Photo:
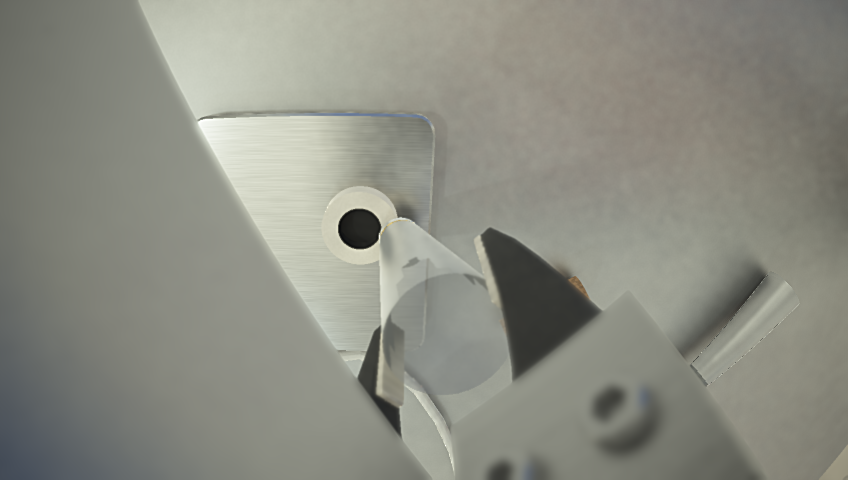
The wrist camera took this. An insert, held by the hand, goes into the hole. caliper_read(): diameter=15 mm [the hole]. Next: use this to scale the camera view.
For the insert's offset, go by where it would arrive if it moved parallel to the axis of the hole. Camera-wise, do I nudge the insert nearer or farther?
nearer
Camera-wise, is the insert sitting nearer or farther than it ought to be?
farther
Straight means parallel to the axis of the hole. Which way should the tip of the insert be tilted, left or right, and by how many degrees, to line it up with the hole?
Right, 5 degrees
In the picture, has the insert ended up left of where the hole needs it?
No
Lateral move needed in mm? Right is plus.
-13.9 mm
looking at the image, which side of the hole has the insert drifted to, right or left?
right
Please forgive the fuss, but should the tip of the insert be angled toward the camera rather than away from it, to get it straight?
Yes
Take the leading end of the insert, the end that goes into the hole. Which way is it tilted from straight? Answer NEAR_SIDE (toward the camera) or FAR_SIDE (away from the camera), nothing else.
FAR_SIDE
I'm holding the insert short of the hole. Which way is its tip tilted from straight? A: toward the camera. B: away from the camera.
B
